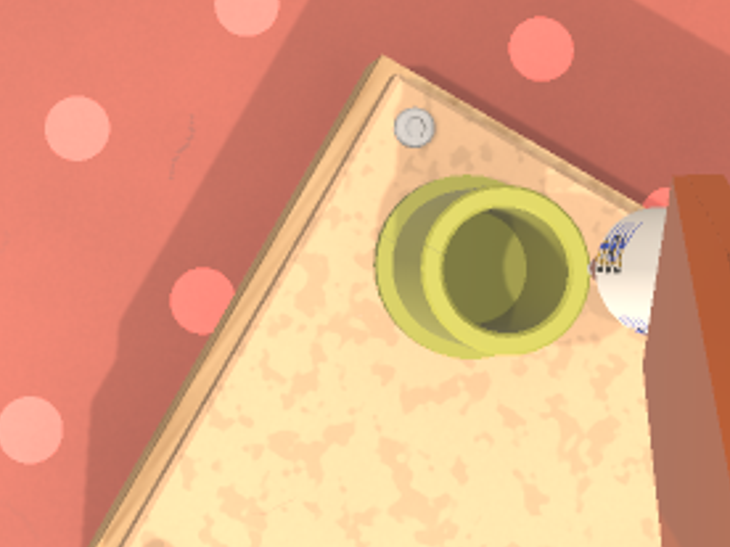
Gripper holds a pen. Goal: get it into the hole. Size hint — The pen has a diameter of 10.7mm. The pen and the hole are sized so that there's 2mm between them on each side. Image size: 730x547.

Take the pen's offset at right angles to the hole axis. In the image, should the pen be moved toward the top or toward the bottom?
Bottom
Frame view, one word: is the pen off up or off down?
up
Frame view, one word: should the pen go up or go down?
down
